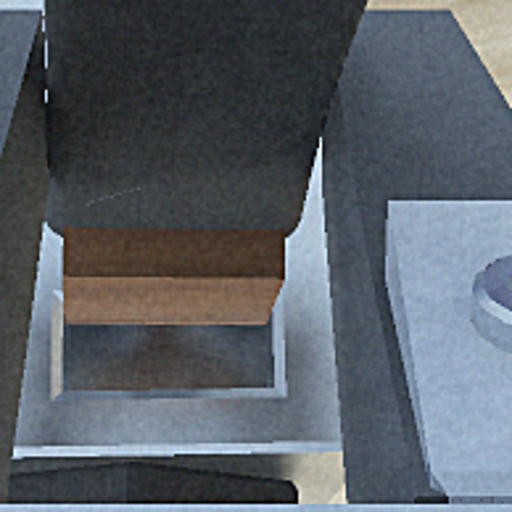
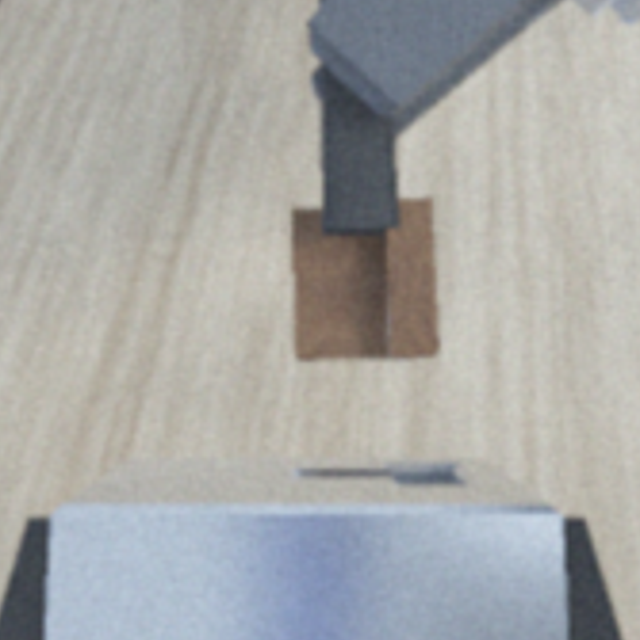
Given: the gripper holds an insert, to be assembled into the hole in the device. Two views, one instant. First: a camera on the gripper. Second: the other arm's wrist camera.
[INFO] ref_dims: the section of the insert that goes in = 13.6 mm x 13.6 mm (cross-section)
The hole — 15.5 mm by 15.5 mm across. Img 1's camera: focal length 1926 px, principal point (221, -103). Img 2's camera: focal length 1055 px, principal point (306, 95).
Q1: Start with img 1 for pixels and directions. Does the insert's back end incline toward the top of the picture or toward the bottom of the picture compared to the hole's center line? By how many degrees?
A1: Up, 1°

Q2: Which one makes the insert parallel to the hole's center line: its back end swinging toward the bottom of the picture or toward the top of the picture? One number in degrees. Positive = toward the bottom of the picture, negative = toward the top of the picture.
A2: 1

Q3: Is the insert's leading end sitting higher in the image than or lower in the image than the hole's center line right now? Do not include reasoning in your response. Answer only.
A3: Higher

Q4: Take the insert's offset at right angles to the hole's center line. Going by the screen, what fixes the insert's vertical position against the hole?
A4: Bring it lower

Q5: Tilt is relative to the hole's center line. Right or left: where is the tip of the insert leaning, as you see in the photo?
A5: left

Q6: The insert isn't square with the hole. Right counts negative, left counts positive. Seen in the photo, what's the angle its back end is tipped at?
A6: -2°
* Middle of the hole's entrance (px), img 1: (167, 281)
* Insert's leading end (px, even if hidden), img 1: (166, 227)
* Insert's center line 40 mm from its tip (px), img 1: (194, 32)
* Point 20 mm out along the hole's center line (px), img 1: (168, 220)
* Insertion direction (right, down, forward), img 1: [-0.03, 0.38, 0.92]
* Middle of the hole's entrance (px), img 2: (382, 473)
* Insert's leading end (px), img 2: (364, 359)
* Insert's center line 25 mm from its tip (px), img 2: (354, 113)
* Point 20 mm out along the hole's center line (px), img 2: (378, 263)
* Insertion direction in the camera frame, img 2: [0.00, 0.97, -0.22]
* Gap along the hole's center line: 10.6 mm
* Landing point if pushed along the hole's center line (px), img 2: (365, 473)
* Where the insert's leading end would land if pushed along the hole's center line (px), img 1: (166, 259)

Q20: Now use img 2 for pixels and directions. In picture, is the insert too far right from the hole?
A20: No

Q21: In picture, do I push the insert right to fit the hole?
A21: Yes
